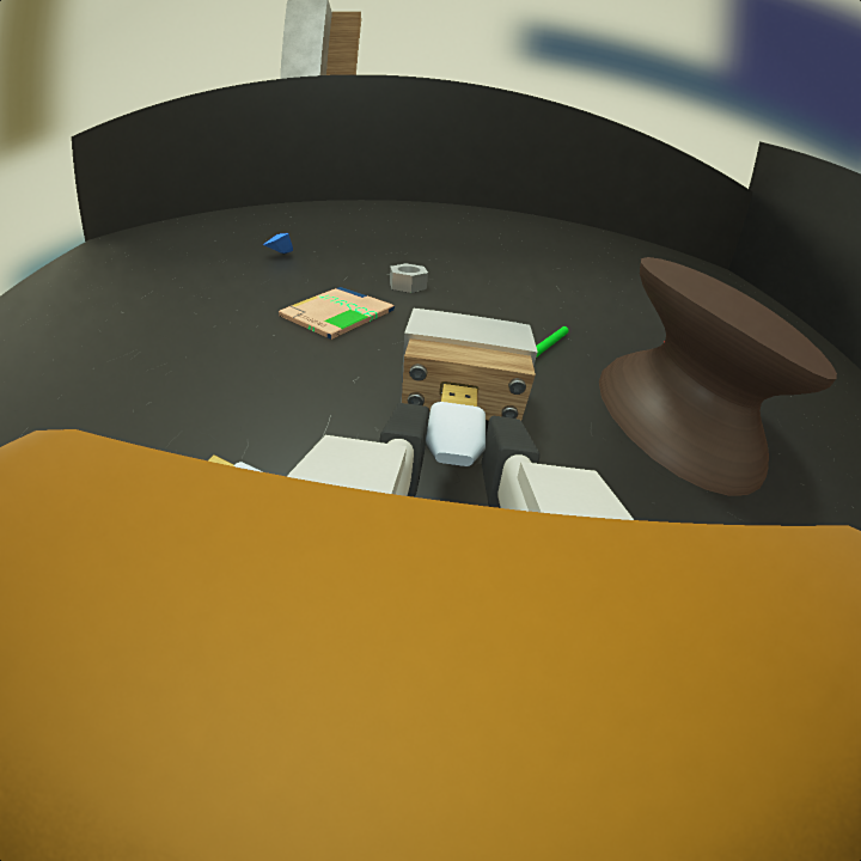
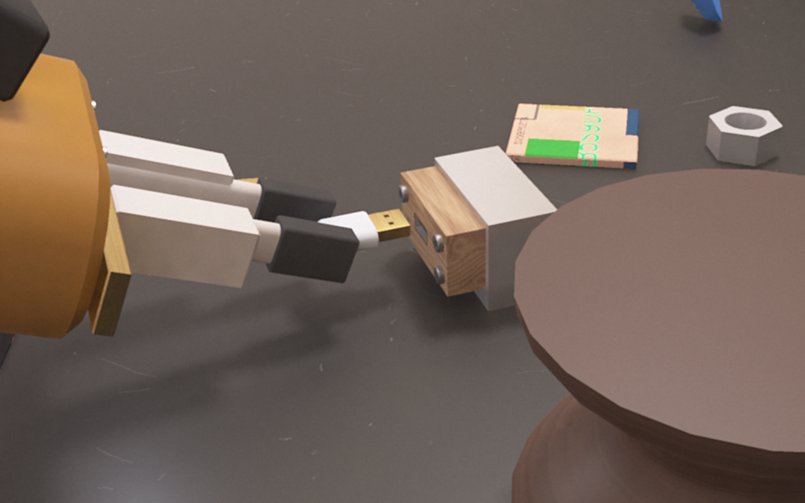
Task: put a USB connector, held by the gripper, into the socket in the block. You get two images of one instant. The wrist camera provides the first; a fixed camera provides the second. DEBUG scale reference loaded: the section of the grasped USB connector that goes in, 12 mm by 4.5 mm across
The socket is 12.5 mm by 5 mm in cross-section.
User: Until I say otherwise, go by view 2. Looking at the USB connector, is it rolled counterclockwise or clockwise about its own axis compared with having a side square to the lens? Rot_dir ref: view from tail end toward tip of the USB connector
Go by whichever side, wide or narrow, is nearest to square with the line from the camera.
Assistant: Clockwise
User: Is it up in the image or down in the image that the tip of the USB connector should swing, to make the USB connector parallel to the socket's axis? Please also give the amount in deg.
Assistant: 0 degrees
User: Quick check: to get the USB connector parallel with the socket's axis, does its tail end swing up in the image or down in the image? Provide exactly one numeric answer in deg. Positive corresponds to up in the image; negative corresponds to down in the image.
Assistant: 0
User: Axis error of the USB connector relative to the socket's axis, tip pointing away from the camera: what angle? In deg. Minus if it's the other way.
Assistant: 0
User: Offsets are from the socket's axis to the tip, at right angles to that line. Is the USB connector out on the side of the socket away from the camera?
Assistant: No
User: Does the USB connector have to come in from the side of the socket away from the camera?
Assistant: No
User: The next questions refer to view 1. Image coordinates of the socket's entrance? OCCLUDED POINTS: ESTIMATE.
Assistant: (458, 390)
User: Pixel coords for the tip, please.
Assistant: (459, 390)
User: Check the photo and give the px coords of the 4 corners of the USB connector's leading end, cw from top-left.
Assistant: (443, 383), (477, 388), (475, 398), (441, 393)
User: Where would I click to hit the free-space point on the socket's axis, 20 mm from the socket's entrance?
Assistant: (456, 426)
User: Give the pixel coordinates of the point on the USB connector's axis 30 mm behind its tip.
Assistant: (455, 450)
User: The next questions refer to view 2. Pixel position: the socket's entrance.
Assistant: (420, 228)
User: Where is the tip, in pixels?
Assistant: (405, 222)
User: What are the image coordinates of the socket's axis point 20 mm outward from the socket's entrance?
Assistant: (365, 240)
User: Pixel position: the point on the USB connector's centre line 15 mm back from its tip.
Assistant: (362, 230)
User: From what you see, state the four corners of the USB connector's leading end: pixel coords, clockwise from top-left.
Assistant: (399, 208), (410, 224), (410, 236), (399, 219)
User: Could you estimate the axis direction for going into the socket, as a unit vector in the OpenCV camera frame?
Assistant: [0.95, -0.20, 0.25]
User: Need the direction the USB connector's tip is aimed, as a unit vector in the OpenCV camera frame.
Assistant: [0.95, -0.20, 0.25]
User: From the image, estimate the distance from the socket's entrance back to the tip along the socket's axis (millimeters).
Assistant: 5.6 mm
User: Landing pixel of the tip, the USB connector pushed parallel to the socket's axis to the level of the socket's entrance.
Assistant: (420, 219)
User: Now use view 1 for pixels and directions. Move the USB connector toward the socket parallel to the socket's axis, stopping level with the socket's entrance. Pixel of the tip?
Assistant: (460, 382)
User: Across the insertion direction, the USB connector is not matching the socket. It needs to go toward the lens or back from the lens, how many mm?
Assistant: Back from the lens, 3.9 mm.
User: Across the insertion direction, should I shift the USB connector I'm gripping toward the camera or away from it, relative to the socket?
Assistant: I should shift it away from the camera.
